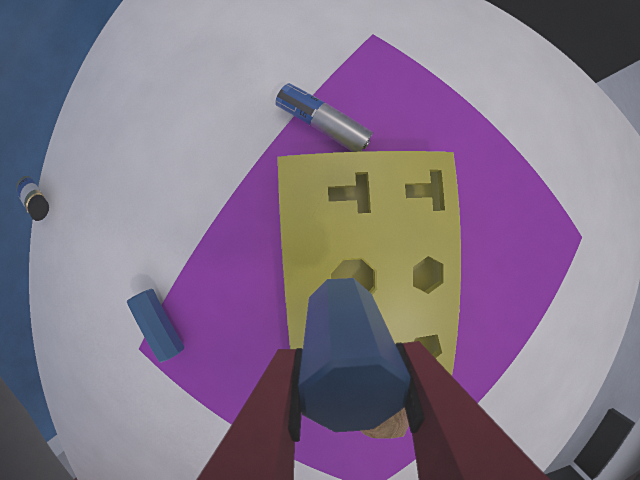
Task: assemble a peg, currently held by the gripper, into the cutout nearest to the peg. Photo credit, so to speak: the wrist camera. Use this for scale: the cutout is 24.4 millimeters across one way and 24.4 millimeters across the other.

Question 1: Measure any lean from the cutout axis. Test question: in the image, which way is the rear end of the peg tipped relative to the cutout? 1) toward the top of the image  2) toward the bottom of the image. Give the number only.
2

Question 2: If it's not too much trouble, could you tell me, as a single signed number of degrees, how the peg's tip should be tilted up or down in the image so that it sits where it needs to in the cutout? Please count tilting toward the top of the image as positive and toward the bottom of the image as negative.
-7°
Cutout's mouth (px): (353, 281)
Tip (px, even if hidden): (340, 306)
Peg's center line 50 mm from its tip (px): (354, 397)
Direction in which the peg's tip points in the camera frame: [0.01, -0.14, 0.99]

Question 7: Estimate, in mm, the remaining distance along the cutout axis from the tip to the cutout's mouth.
Hard to tell from nearly end-on: about 31 to 47 mm. A side view would help.
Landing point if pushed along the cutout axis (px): (336, 282)
